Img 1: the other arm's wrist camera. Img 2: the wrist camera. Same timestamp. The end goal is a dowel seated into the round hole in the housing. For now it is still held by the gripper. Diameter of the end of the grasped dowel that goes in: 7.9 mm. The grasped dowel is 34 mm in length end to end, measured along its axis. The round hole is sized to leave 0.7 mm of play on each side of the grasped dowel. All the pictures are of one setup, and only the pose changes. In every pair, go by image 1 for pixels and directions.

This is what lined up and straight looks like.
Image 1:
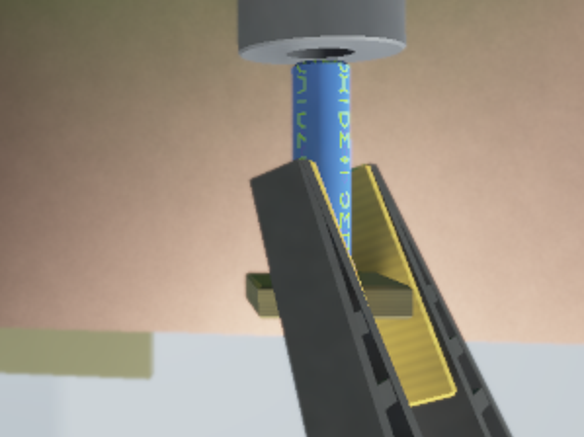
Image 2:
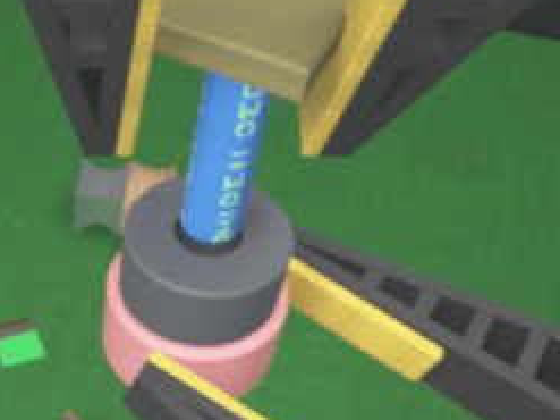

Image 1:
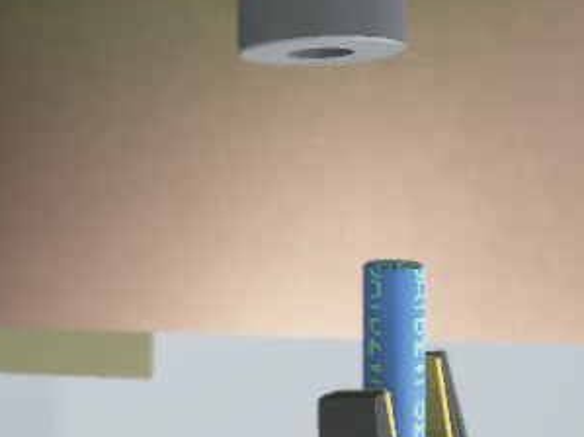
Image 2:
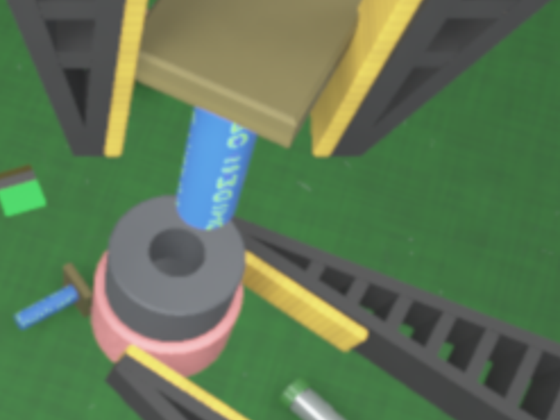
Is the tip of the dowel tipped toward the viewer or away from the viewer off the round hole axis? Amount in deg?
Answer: 1 degree toward
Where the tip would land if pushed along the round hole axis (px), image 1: (391, 47)
